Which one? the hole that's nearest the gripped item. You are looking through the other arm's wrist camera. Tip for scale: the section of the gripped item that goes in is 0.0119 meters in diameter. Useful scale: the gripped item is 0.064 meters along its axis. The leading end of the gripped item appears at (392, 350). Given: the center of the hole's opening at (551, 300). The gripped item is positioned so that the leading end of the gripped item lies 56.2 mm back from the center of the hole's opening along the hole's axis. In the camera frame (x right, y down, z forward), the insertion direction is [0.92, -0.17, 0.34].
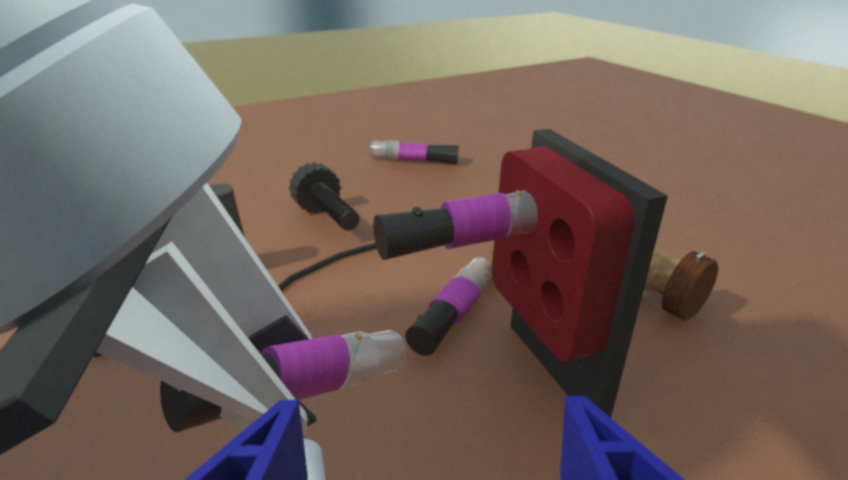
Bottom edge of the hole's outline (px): (557, 321)
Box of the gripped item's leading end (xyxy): [380, 331, 406, 369]
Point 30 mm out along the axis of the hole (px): (469, 320)
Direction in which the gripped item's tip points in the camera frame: [0.69, -0.02, 0.73]
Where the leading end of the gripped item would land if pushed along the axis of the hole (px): (554, 309)
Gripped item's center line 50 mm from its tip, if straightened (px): (214, 394)

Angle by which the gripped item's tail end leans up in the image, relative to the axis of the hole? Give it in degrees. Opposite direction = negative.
1

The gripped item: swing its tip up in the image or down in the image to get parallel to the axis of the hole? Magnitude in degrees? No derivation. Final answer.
Up, 1°

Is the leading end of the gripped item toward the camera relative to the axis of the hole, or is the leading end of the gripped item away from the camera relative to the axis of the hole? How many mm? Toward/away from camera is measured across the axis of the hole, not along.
Toward, 0.4 mm

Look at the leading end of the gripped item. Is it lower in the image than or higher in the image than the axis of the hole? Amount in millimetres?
Lower, 3.1 mm

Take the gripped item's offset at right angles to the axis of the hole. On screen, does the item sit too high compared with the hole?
No

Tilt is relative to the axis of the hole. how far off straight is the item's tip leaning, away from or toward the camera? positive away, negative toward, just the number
+28°

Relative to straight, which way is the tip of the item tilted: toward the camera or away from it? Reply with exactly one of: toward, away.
away
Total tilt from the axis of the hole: 28°
